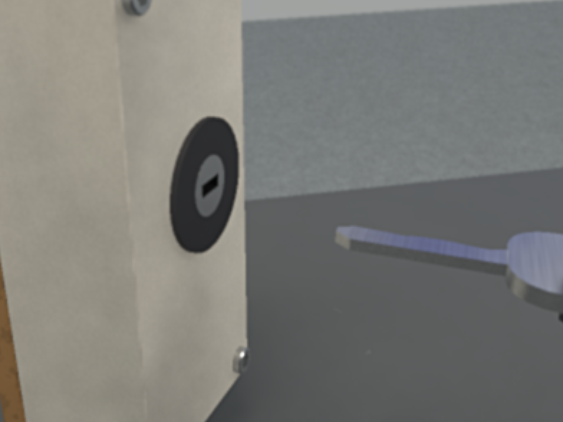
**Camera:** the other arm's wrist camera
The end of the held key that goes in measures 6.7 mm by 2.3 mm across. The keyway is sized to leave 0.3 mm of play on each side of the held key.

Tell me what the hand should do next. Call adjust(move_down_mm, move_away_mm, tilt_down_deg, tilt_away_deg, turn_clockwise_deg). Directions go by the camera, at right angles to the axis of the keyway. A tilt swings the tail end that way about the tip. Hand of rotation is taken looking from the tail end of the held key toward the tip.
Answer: adjust(-5.0, -0.3, 1, -7, -2)
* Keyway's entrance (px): (210, 185)
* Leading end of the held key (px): (336, 234)
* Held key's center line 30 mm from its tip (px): (508, 262)
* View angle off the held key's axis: 82°
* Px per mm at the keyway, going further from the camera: 2.1
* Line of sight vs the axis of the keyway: 64°
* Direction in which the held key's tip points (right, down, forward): [-0.94, -0.13, 0.32]
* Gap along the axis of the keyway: 27.5 mm
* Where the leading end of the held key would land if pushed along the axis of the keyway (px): (206, 210)
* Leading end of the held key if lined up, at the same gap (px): (340, 207)
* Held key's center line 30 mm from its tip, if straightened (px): (508, 266)
